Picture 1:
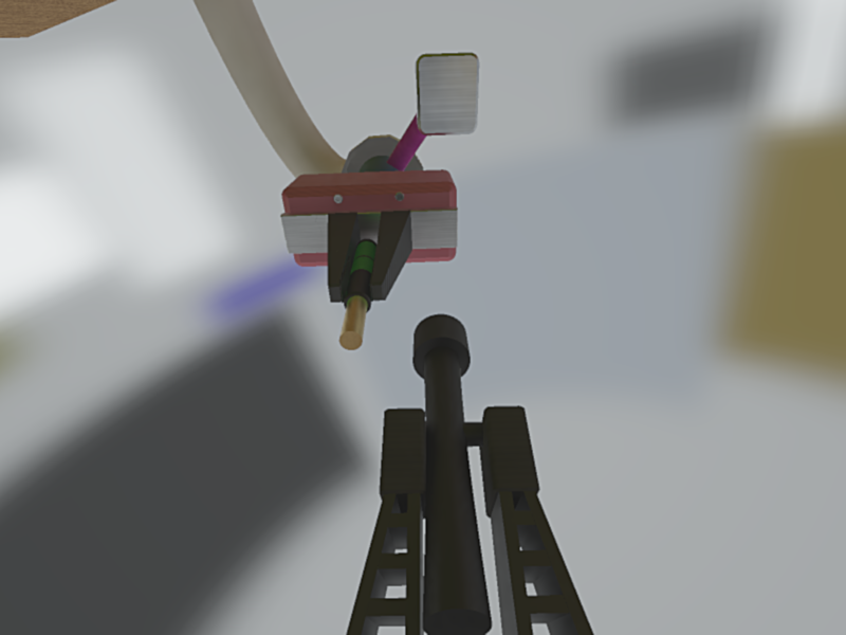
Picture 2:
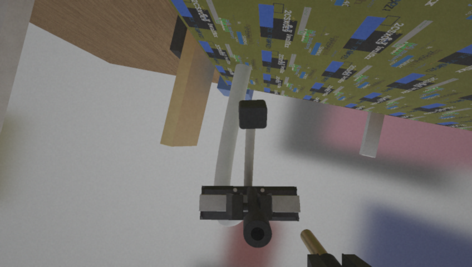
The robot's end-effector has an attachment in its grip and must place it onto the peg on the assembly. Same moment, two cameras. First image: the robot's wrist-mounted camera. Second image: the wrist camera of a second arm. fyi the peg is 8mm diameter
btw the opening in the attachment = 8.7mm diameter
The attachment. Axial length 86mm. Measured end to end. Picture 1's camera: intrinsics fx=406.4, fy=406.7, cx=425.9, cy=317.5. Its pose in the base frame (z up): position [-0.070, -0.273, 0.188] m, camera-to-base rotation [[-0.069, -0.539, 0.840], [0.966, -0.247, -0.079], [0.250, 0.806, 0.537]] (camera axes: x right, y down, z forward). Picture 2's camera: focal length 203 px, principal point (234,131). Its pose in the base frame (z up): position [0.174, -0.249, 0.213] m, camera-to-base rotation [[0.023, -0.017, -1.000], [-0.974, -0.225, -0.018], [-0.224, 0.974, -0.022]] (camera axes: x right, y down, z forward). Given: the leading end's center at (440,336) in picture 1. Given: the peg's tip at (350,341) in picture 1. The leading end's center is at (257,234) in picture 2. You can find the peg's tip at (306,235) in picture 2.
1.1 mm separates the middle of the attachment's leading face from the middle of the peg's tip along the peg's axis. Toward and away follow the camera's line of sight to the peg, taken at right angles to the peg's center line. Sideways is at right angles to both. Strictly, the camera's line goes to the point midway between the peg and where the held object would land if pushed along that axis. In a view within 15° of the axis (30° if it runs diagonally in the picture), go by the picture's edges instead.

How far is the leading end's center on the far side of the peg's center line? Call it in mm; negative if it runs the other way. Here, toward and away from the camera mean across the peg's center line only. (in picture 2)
-13.6
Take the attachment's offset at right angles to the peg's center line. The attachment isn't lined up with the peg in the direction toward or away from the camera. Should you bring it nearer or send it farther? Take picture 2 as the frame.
Farther
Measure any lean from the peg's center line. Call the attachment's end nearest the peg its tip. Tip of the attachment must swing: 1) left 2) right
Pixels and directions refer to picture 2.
2
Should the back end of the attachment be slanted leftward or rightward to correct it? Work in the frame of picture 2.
It should be slanted leftward.
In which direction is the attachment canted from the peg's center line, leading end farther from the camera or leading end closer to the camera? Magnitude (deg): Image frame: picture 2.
closer, 1.4°
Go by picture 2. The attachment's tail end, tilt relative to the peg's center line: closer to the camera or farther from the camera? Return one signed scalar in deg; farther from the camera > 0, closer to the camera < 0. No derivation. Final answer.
1.4
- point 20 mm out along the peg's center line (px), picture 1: (344,377)
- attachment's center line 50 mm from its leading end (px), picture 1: (446,451)
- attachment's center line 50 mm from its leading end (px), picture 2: (253,204)
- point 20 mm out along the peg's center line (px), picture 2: (296,220)
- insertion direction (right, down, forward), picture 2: [0.01, 0.02, -1.00]
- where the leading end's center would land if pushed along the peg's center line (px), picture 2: (257,234)
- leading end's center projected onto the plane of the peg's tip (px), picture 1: (439,334)
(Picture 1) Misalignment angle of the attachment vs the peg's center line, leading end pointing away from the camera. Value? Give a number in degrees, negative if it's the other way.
-0.3
